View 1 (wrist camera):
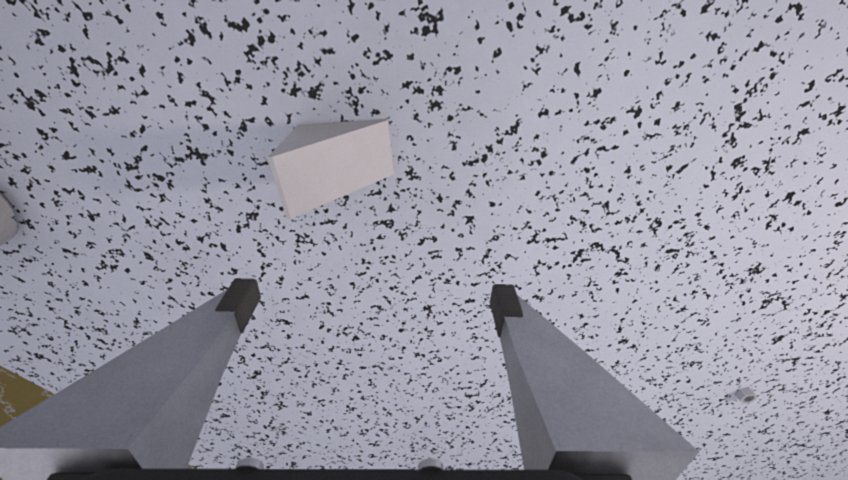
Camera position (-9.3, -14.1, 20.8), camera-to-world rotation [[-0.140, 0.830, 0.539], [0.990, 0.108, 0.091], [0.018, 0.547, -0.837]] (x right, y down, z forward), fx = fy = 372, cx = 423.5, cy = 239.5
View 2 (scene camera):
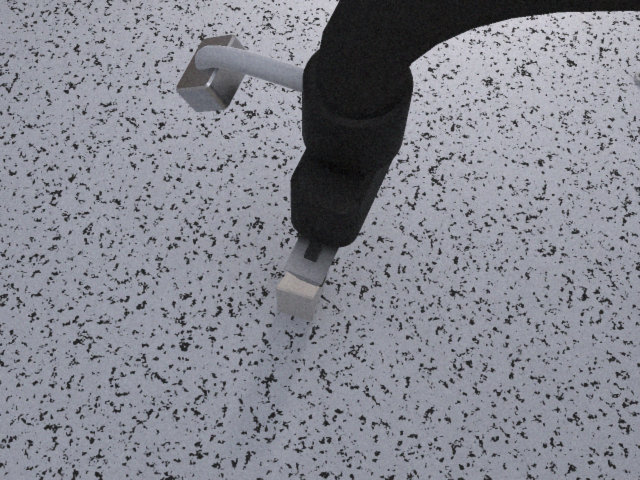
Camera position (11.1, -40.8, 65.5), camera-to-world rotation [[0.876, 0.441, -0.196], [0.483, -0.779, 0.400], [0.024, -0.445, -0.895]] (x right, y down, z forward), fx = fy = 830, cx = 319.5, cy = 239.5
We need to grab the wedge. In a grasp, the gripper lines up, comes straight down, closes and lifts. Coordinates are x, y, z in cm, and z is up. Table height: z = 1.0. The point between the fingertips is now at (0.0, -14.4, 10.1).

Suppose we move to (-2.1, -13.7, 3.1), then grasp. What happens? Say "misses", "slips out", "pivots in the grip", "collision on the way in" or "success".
collision on the way in

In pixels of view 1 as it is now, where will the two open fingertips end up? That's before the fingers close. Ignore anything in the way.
(319, 165) and (490, 171)

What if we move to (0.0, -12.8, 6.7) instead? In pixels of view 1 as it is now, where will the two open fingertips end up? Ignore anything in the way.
(324, 241) and (512, 246)

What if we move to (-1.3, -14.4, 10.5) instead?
(251, 266) and (501, 272)
